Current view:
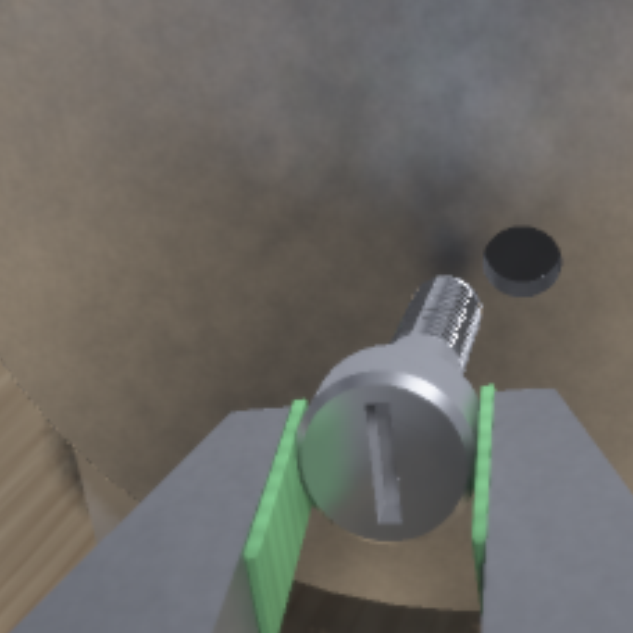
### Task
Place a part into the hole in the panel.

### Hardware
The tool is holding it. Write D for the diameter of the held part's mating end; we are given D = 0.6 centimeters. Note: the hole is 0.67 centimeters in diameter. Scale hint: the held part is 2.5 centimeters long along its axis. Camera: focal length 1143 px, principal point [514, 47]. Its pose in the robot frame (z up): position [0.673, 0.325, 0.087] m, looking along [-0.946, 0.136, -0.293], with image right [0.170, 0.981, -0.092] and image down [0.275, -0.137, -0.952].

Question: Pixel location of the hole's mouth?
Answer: [522, 262]

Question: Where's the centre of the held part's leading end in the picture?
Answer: [446, 309]

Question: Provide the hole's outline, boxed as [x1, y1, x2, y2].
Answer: [482, 226, 561, 297]

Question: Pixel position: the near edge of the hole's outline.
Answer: [525, 226]

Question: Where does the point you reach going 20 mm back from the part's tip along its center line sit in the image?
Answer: [398, 426]

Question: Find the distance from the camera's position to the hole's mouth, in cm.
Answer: 9.8 cm

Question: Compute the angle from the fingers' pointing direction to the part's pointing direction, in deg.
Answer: 10 degrees

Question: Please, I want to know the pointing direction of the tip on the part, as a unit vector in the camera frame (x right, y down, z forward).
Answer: [0.10, -0.15, 0.98]

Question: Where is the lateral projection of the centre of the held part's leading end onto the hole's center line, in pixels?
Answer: [522, 284]

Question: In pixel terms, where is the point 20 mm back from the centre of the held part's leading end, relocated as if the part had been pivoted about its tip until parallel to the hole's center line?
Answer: [426, 467]

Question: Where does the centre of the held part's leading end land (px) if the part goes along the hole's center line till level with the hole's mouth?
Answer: [449, 286]

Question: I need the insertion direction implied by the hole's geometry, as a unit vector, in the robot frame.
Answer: [-0.98, 0.18, 0.00]

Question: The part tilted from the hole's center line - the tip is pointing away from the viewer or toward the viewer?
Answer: Away

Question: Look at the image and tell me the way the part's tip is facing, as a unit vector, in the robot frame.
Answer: [-0.96, 0.25, -0.15]

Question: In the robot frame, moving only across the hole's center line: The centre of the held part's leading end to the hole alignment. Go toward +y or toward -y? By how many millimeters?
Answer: +y, 6.2 mm

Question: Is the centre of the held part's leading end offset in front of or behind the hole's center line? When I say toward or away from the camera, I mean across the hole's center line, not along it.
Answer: Behind

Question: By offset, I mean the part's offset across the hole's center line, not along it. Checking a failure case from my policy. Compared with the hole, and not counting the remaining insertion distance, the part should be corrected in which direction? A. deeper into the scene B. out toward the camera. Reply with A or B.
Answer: B

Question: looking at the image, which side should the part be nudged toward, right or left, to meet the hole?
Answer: right

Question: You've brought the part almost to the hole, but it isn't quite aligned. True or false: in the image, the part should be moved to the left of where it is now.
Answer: False

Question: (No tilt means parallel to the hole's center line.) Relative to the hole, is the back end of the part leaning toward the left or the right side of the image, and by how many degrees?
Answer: Toward the left side, 6 degrees
